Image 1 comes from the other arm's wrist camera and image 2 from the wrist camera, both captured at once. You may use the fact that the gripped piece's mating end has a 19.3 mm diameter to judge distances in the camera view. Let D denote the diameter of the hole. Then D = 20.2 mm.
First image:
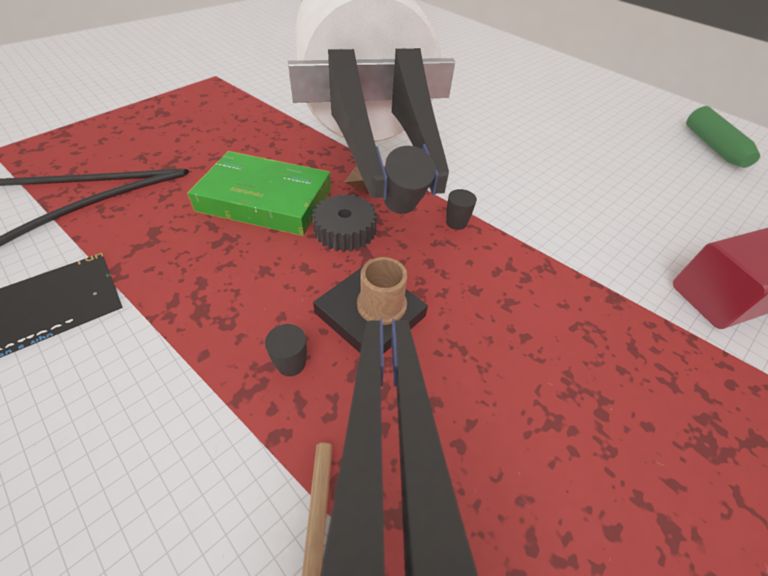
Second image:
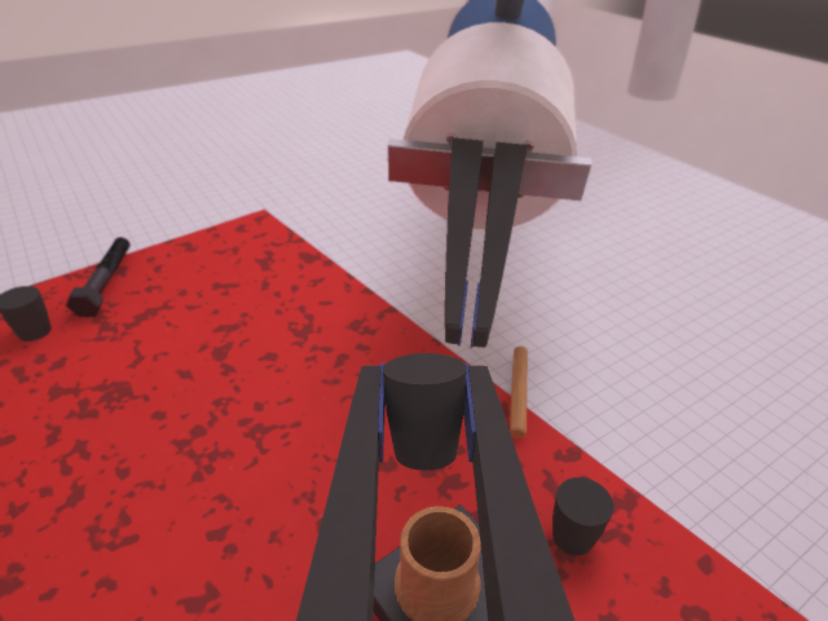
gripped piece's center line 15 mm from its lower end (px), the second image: (425, 400)
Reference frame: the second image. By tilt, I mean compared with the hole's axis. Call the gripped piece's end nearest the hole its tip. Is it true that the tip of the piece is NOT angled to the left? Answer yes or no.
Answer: yes
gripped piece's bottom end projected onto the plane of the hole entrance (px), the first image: (393, 268)
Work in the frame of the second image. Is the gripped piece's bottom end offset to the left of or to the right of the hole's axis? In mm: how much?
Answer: left, 5.4 mm
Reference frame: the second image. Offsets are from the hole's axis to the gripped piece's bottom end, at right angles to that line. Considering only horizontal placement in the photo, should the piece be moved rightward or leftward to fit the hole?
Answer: It should be moved rightward.
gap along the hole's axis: 46.0 mm
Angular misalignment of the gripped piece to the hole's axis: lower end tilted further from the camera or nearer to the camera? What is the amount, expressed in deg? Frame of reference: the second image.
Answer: nearer, 21.1°
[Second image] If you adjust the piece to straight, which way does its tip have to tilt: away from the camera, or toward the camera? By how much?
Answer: Away from the camera, 21.1 degrees
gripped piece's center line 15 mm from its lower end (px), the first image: (406, 179)
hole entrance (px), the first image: (384, 273)
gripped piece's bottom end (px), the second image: (425, 453)
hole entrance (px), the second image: (440, 540)
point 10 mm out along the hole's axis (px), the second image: (441, 522)
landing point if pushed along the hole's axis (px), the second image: (422, 550)
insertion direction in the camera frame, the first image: [-0.05, 0.64, 0.77]
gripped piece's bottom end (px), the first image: (400, 198)
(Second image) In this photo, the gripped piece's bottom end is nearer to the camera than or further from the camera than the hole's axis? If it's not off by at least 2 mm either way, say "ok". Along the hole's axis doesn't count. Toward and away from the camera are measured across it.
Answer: nearer
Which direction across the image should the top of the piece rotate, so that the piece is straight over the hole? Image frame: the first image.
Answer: Left
